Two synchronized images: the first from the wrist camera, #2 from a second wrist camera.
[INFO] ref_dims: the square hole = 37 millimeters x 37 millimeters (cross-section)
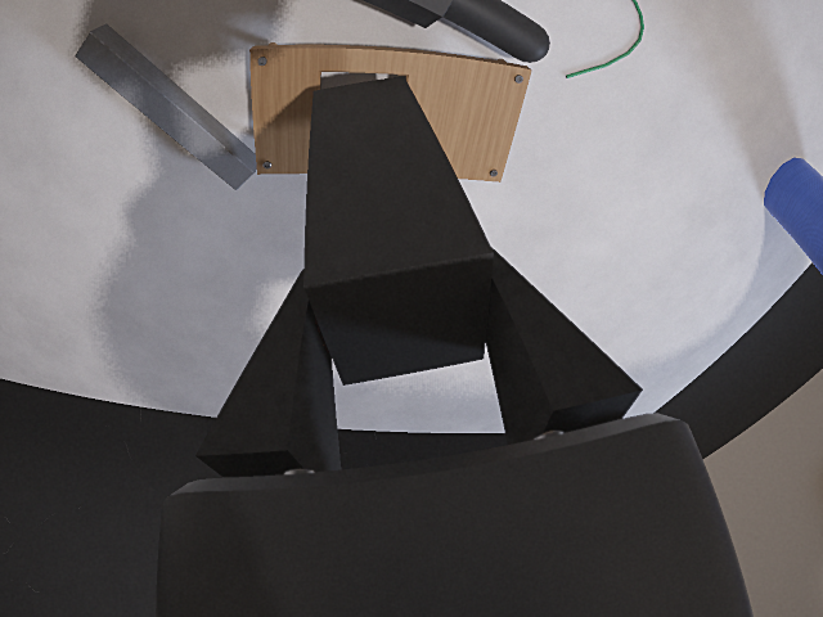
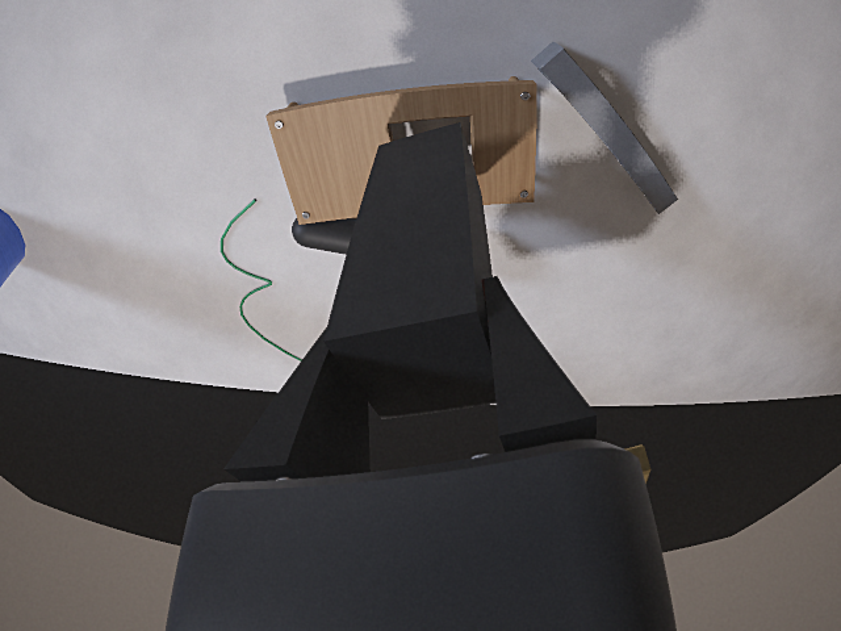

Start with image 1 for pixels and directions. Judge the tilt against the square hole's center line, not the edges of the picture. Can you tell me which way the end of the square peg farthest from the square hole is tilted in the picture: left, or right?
Right

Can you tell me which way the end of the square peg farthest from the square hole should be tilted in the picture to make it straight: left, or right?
Left

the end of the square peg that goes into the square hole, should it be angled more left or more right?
right

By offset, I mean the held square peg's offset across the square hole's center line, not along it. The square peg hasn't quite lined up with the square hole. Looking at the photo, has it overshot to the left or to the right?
It has overshot to the right.

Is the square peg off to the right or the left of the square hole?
It's off to the right.

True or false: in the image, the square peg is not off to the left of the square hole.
True

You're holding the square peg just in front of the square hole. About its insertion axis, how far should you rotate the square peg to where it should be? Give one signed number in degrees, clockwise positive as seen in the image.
+12°

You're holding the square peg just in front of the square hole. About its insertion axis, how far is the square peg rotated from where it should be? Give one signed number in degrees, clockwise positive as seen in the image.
-12°
